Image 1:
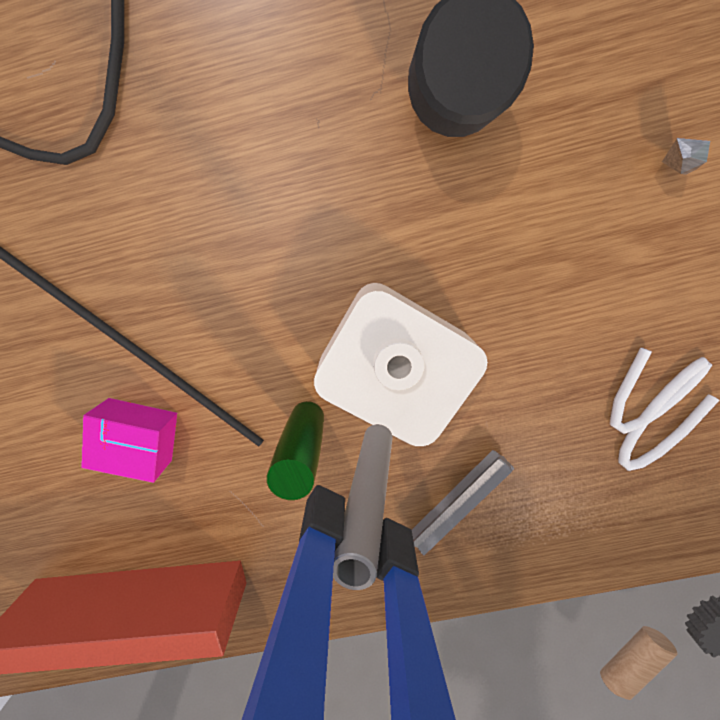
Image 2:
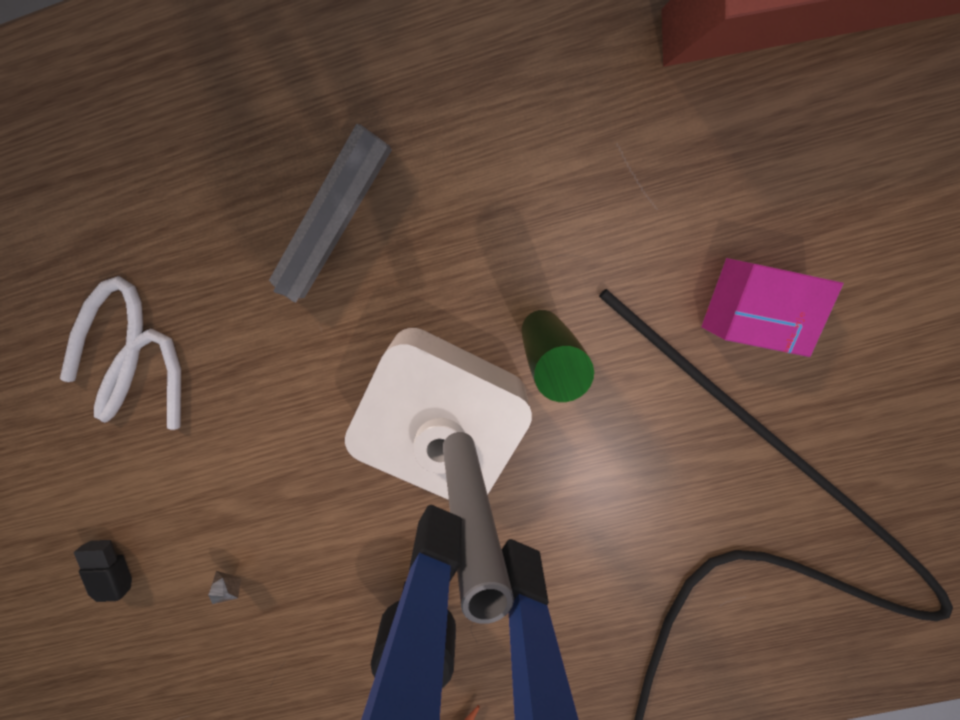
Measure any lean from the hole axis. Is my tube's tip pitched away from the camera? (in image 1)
Yes.
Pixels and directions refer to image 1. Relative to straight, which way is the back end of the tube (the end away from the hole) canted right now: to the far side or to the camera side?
Camera side
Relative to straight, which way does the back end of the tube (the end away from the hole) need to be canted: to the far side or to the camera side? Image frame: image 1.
Far side
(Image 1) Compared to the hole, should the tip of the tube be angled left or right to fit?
Left.
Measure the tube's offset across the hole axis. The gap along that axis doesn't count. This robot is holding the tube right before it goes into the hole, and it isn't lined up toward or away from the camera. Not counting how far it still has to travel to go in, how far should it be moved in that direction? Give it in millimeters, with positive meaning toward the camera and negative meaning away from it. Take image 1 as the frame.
+17 mm
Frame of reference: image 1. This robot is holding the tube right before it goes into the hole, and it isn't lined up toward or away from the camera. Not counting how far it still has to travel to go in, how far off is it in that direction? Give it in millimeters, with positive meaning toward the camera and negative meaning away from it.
-17 mm
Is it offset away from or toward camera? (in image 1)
Away
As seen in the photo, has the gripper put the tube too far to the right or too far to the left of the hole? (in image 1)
It has put it too far to the left.
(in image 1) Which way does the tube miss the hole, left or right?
left
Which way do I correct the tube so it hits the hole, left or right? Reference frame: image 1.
right
